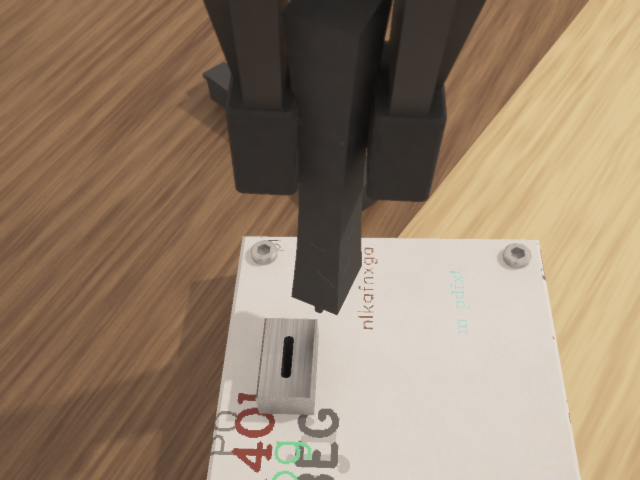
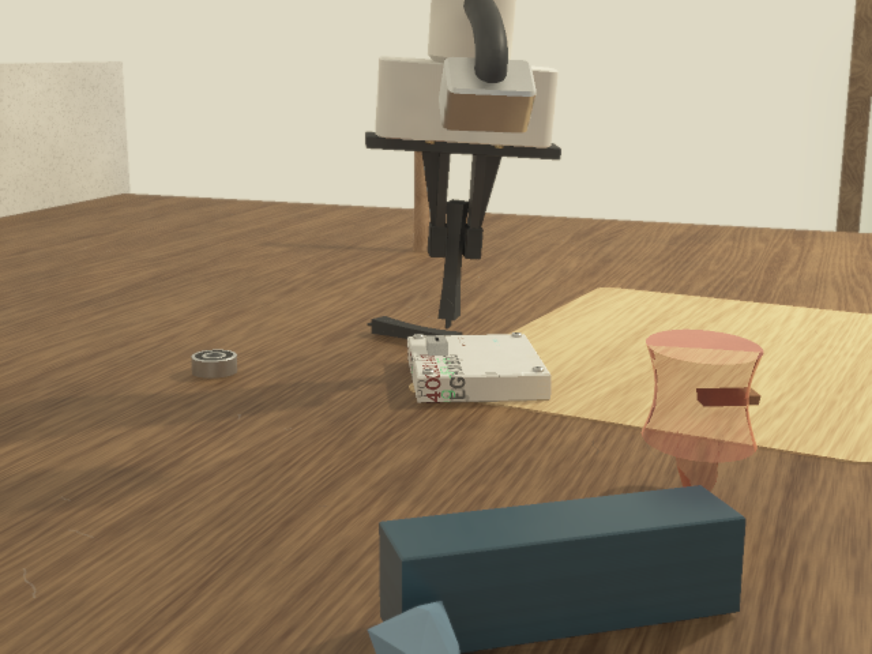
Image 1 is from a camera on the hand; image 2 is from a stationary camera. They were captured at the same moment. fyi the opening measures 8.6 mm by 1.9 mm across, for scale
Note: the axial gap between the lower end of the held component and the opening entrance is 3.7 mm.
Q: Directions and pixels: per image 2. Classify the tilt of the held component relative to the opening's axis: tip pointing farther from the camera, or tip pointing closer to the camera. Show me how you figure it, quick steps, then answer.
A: If it were straight, the held component would be seen about 76° from end-on
It's seen about 74° from end-on
Its top leans 76 - 74 = 2° closer to the camera, so its tip points farther from the camera
Answer: Farther
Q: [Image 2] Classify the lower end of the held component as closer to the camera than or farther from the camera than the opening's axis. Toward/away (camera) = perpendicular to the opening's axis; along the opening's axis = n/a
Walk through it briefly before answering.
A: Image 2: tip at (448,327), opening at (437,339)
Image 1: tip at (326,296), opening at (287,356)
Let g be the gap along the axis, d the offset away from image 2's camera, and s the offset to the right in image 2
s ≈ 5.8 mm
In image 2 it looks 6.4 mm out along the axis: 0.97 g + 0.25 d = 6.4
In image 1 it looks 9.7 mm out along the axis: 0.48 g + 0.83 d - 0.28 s = 9.7
Solving: g = 3.6 mm, d = 11.5 mm
Answer: Farther
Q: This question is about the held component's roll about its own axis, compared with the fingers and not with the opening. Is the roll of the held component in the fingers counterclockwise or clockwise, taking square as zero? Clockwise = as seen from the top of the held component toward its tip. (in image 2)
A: Clockwise
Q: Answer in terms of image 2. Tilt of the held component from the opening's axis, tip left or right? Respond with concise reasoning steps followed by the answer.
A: Tip at (448,327)
50 mm back along its center line: (455,233)
If it were straight, that would be at (448,232)
The difference has a component of 6.8 px right
At about 1.96 px/mm, that's 6.8 / 1.96 = 3.5 mm
Its top leans asin(3.5 / 50) = 4° that way, so its tip points left
Answer: Left
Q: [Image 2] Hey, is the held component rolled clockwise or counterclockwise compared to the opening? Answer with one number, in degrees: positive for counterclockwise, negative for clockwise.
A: -21
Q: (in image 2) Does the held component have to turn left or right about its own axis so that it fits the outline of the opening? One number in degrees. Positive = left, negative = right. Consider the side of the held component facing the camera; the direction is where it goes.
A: -21
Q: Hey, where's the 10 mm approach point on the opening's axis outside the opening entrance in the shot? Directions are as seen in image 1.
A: (282,328)
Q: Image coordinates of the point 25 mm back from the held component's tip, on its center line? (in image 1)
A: (330,216)
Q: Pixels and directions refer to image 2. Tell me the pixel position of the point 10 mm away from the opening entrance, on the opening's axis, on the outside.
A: (437,320)
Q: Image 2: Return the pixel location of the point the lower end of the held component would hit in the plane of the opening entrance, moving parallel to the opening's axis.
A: (448,333)
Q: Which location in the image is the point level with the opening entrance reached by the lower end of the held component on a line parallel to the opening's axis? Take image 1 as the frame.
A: (327,306)
